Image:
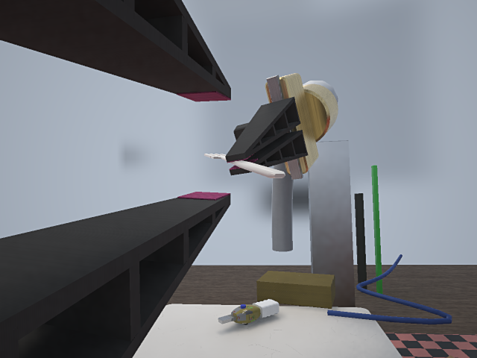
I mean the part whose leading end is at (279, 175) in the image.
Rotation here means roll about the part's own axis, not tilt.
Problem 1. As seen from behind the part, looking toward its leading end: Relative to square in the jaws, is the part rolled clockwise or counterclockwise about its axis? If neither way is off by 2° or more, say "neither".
Counterclockwise

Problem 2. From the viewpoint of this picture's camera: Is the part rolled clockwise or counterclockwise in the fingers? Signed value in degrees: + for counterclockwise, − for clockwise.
-19

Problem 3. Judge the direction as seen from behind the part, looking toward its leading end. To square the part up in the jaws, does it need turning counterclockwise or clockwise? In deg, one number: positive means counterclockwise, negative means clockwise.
-19

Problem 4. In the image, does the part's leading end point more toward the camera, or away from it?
Toward

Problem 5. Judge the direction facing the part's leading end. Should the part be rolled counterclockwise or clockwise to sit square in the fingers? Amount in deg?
Counterclockwise, 19°
